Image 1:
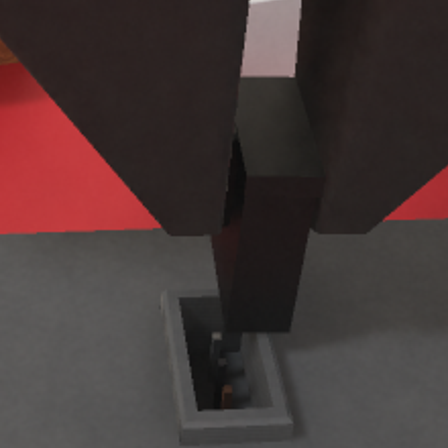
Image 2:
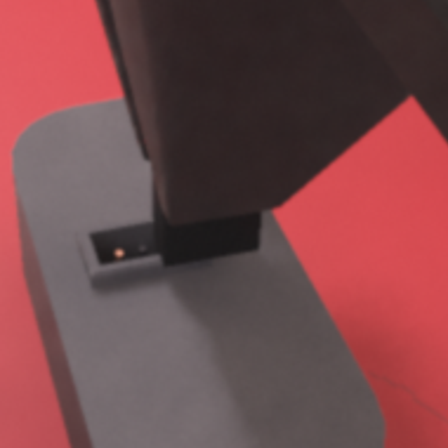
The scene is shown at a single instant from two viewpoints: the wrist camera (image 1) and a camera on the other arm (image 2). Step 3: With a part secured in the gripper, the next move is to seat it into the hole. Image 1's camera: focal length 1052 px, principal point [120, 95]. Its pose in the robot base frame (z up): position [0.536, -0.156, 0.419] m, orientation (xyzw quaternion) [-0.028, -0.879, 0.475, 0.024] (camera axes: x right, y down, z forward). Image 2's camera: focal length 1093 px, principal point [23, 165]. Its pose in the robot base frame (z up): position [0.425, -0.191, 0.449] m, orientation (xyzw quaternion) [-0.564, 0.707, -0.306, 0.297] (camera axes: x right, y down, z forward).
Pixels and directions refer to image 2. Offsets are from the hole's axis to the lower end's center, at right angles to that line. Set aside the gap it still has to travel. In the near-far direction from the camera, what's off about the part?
It's too near the camera.
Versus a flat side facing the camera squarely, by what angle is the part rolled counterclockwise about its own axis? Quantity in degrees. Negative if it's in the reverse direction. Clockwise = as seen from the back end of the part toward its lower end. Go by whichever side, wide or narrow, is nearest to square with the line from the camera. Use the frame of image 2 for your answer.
+16.8
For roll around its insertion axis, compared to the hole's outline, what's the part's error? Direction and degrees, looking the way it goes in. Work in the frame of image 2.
Clockwise 2.2°
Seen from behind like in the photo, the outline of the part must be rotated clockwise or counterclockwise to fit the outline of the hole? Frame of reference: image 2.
counterclockwise
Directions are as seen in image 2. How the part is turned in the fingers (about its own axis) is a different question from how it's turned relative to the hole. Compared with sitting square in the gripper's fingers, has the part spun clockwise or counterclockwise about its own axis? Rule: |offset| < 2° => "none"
none
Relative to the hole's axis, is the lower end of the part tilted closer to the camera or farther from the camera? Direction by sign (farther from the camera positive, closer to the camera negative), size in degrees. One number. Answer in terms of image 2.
+1.8
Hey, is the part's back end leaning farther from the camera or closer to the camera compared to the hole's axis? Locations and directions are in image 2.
Closer
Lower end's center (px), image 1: [247, 284]
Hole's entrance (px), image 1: [223, 349]
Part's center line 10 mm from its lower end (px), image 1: [260, 199]
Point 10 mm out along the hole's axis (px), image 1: [232, 260]
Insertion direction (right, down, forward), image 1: [-0.02, 0.84, 0.55]
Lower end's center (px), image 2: [205, 244]
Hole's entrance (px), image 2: [142, 240]
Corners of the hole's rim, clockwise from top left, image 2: [88, 233], [183, 215], [198, 247], [99, 266]
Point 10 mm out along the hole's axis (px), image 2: [141, 179]
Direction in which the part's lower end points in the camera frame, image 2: [0.10, 0.75, 0.66]
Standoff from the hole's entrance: 0 mm
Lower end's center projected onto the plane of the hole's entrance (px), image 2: [205, 247]
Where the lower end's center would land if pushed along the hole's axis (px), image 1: [247, 287]
